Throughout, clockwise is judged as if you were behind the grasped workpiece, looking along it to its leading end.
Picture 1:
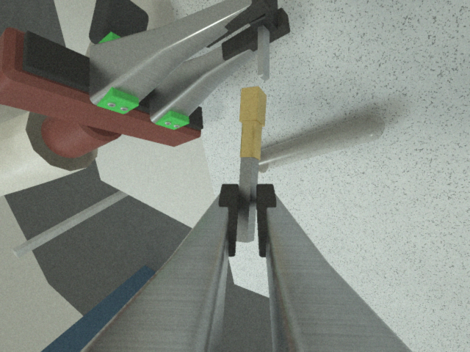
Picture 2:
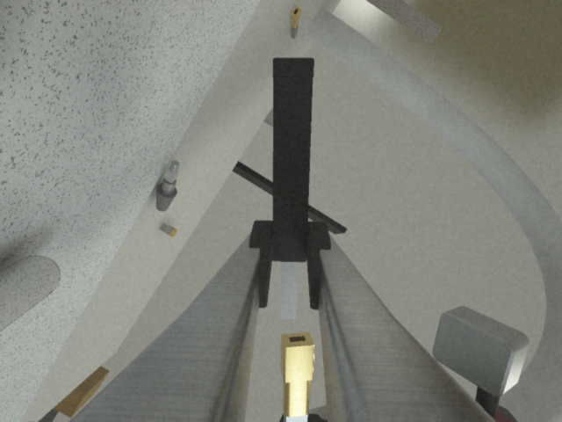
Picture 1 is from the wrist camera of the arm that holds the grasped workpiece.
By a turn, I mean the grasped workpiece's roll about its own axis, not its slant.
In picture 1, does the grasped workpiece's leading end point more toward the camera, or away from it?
Away
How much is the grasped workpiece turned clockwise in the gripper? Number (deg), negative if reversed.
-22
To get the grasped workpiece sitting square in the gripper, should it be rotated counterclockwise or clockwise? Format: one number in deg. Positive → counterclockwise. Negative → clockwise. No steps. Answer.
-22
